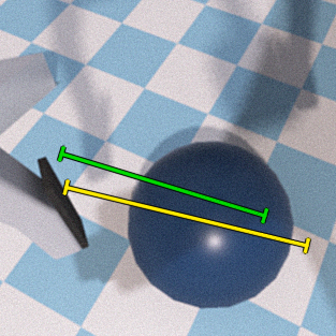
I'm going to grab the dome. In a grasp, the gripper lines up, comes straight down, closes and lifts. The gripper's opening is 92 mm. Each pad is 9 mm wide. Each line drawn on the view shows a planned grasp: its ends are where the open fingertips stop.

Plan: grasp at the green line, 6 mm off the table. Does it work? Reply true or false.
false
